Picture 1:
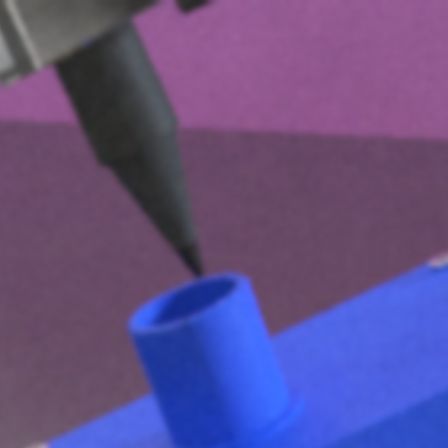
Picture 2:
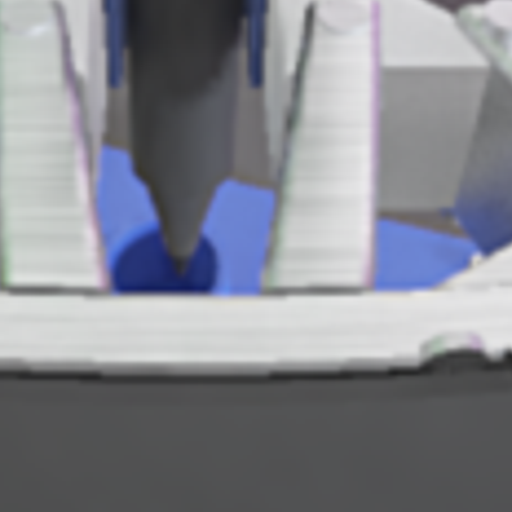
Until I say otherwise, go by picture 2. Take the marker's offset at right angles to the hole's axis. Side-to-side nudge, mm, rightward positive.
-2.5 mm

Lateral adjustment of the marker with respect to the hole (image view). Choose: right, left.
Left

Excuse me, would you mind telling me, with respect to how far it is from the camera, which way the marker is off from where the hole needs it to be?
Too near the camera

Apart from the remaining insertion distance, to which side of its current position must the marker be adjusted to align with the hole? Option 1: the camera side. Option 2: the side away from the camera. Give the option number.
2

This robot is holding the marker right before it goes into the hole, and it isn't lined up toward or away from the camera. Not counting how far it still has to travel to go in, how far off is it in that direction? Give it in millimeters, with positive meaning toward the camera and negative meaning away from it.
+2.8 mm

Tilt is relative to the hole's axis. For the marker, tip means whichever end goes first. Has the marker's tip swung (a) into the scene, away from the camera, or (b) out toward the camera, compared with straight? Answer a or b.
b
